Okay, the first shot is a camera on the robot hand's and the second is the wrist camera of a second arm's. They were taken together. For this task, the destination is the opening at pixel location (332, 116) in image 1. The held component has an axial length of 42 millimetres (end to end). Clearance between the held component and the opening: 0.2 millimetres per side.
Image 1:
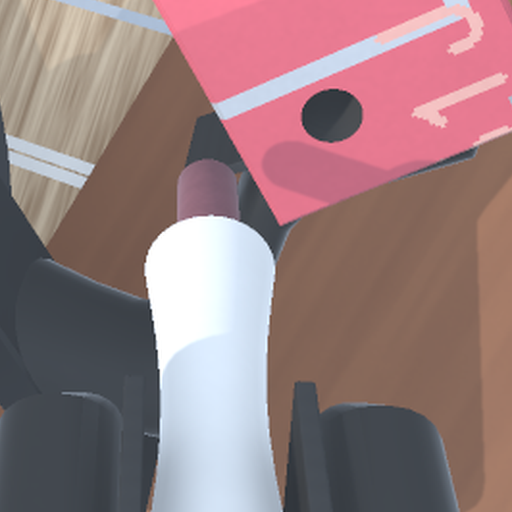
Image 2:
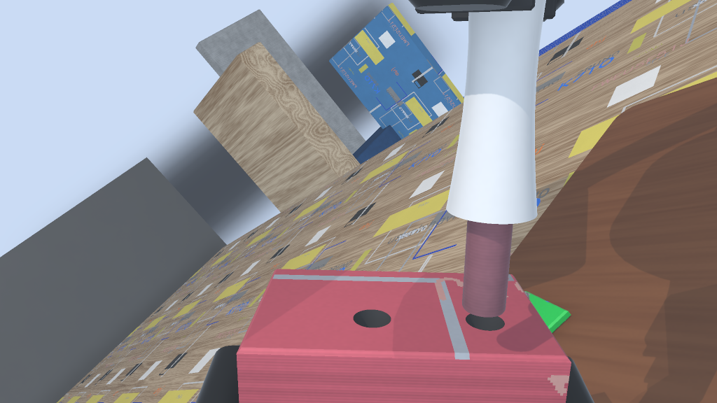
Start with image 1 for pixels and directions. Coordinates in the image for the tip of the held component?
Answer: (207, 183)

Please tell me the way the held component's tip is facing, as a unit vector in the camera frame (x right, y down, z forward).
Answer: [0.04, -0.42, 0.91]

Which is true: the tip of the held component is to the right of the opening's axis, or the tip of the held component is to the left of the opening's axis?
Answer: left

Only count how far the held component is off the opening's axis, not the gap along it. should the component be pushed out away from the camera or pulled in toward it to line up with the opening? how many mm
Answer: pulled in toward the camera, 0.6 mm

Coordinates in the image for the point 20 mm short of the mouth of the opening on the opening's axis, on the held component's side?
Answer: (361, 260)

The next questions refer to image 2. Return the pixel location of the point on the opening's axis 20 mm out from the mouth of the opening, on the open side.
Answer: (497, 177)

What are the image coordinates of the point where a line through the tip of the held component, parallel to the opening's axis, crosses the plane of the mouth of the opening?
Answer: (478, 363)

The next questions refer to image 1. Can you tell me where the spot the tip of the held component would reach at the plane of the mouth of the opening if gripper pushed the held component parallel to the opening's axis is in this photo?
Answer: (205, 136)

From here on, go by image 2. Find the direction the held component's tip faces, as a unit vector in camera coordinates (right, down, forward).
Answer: [0.00, 0.96, 0.27]

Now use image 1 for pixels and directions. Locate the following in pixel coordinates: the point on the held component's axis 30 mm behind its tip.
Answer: (215, 454)

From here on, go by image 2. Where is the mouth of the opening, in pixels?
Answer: (485, 321)

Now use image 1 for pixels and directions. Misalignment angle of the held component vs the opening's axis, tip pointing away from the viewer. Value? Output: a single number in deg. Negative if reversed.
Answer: +0.6

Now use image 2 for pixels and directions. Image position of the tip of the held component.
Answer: (483, 307)

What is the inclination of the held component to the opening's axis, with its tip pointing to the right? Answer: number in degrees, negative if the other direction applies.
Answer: +0.6

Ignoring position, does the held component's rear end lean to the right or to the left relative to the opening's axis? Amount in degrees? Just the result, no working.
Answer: left, 0.6 degrees

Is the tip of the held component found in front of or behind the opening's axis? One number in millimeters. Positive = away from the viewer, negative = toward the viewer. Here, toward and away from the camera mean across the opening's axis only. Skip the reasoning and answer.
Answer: -10.8

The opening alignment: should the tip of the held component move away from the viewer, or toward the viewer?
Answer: away
